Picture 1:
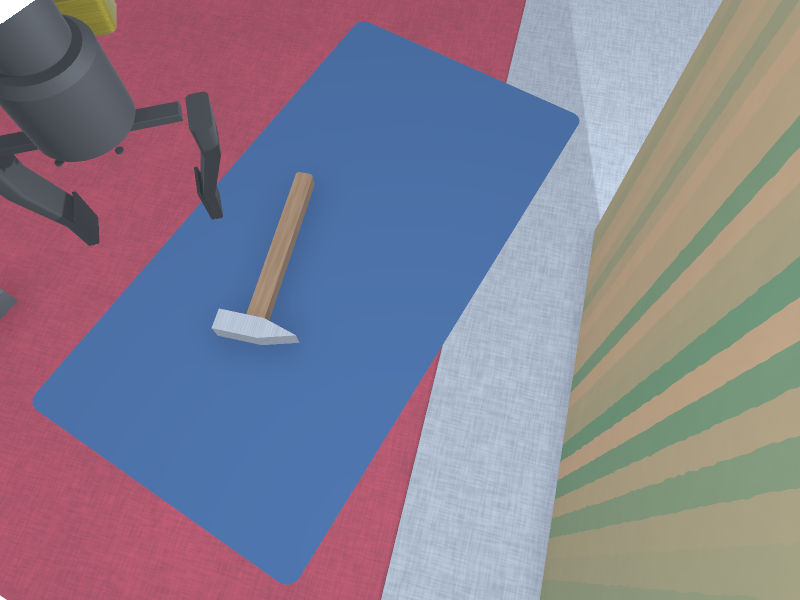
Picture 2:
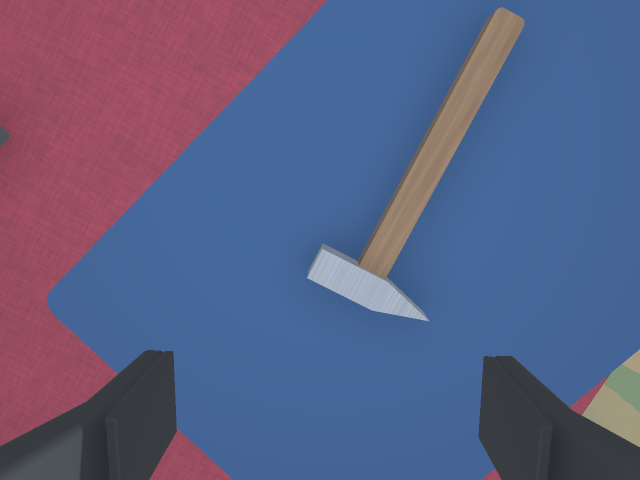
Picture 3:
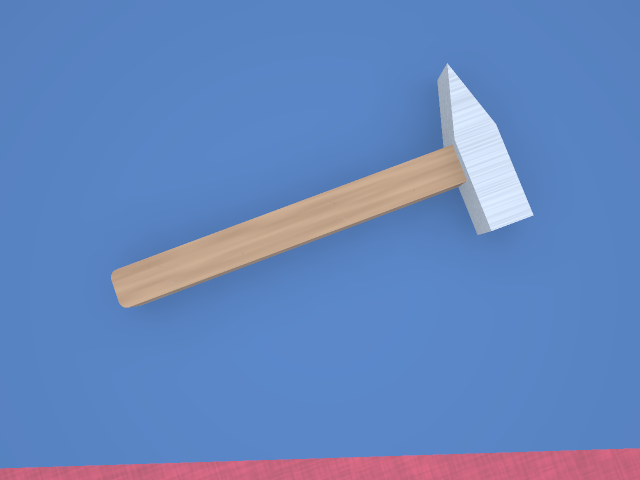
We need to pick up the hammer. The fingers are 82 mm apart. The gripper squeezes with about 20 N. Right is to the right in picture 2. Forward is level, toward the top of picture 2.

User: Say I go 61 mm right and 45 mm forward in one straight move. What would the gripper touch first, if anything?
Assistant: Nothing
